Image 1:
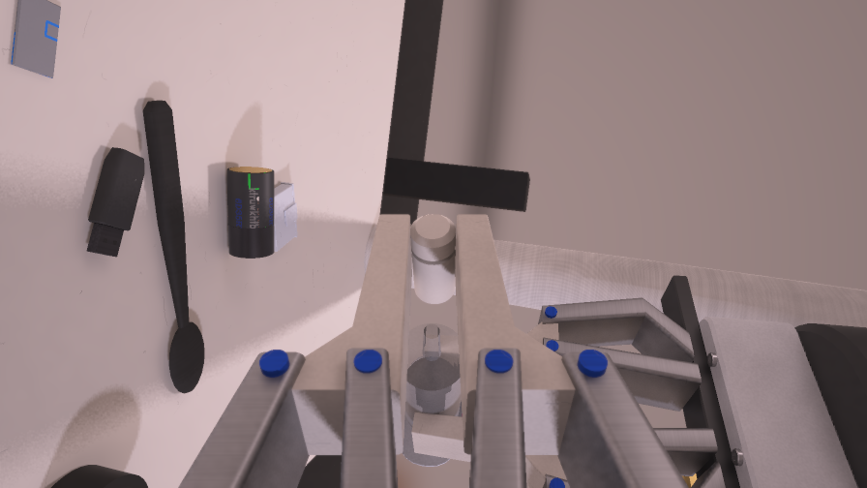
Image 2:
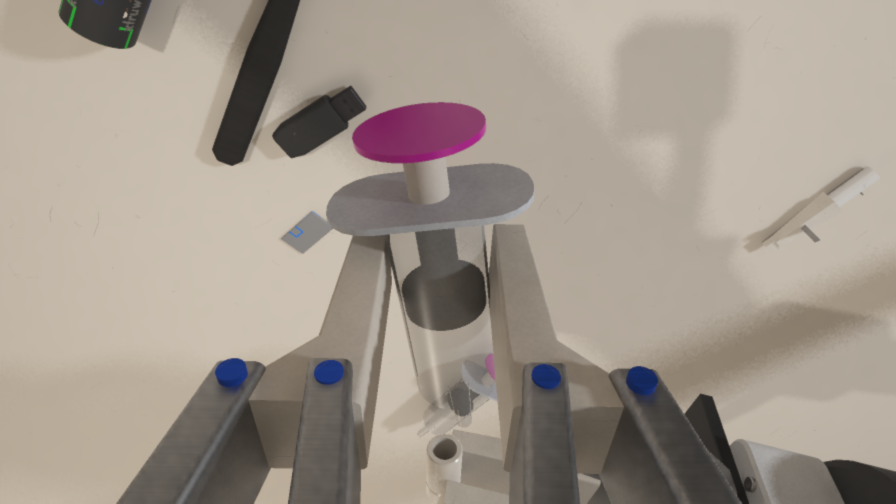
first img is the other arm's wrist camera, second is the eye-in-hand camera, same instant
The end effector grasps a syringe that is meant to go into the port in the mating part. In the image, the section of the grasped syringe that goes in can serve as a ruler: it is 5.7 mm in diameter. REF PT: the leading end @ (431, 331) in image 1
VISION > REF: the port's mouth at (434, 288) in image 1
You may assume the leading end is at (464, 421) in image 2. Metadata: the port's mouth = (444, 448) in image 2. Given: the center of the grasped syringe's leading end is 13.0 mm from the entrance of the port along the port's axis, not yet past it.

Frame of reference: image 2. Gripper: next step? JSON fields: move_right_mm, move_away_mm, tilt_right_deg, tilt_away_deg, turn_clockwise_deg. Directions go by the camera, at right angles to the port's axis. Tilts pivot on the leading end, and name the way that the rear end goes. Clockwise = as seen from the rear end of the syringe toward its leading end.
{"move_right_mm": -5.3, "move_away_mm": -0.8, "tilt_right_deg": 8, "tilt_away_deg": -2, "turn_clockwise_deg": 0}
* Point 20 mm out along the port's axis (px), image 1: (436, 329)
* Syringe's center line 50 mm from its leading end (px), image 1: (431, 388)
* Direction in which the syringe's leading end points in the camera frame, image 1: [0.00, -0.55, -0.84]
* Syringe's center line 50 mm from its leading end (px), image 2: (443, 284)
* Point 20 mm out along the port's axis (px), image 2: (446, 406)
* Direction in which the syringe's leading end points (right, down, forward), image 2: [0.12, 0.82, 0.56]
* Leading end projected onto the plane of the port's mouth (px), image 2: (462, 447)
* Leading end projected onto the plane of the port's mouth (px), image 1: (430, 304)

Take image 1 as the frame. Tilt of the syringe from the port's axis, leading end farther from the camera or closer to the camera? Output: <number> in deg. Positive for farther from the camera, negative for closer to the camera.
-8.5

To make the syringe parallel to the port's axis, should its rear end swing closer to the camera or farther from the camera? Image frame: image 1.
Closer
